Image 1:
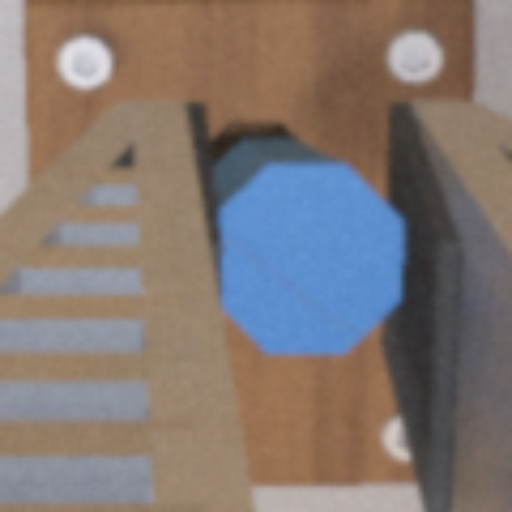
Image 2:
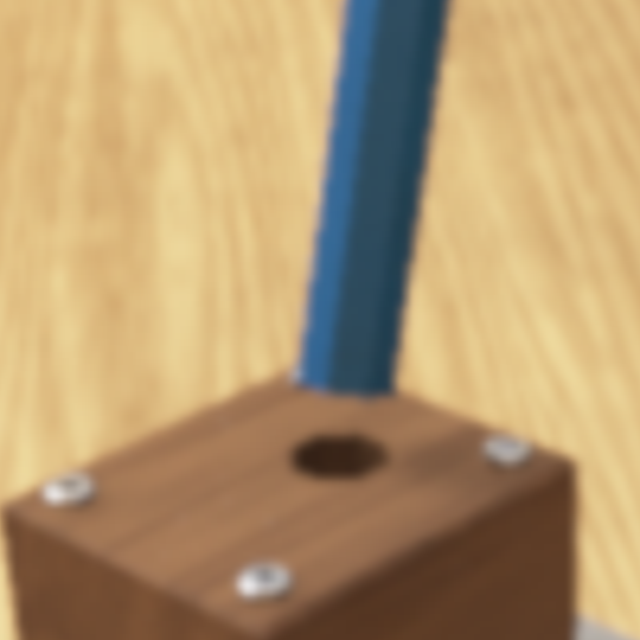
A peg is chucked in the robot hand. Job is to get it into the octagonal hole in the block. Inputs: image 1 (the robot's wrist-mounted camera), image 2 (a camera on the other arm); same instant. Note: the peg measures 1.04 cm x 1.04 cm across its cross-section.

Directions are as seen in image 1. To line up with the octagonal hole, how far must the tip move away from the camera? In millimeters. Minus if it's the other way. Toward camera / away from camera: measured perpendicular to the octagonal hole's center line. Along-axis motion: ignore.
+1
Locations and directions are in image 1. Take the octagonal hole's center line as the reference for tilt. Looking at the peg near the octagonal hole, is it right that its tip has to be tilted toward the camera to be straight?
Yes
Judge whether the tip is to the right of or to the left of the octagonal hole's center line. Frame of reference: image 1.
Right
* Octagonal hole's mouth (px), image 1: (255, 178)
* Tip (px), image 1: (267, 198)
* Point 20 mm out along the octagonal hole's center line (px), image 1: (262, 246)
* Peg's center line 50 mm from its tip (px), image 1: (284, 225)
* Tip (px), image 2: (345, 383)
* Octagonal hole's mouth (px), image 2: (339, 456)
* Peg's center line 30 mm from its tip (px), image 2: (385, 92)
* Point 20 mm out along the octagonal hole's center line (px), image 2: (330, 281)
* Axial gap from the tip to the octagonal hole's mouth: 9 mm
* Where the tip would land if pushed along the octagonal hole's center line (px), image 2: (349, 456)
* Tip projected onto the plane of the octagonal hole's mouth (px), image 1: (264, 170)
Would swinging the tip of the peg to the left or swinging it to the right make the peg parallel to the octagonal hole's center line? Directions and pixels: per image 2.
Right
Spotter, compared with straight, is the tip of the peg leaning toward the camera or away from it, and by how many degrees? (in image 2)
Toward the camera, 10.9°
